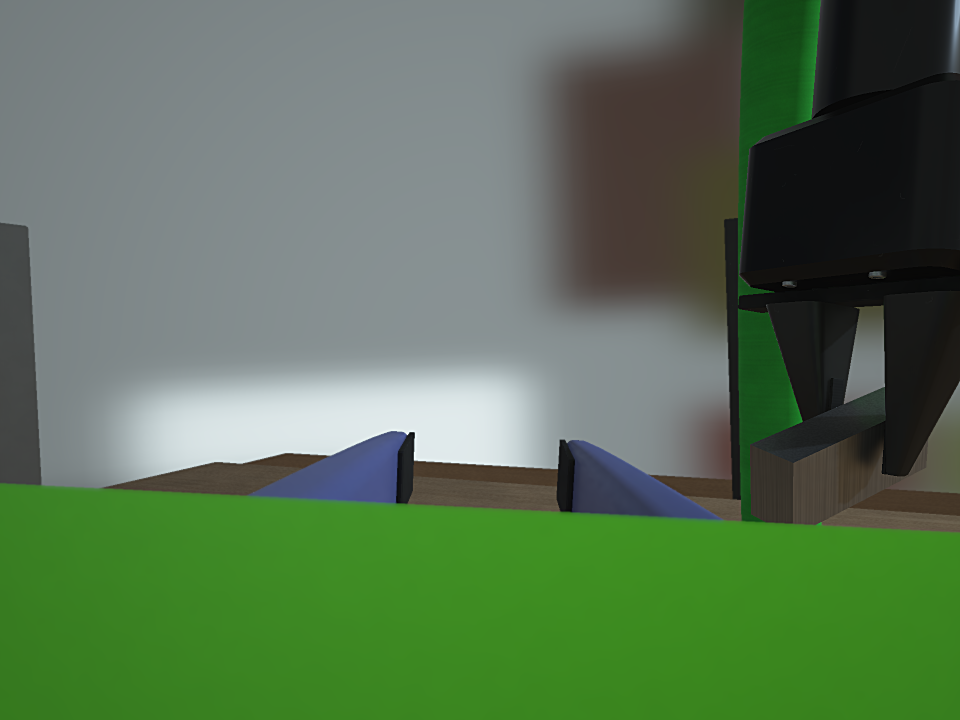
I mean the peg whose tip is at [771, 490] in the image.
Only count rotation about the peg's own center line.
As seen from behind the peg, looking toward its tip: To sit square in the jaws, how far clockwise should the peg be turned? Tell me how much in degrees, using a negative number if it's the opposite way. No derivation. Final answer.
13
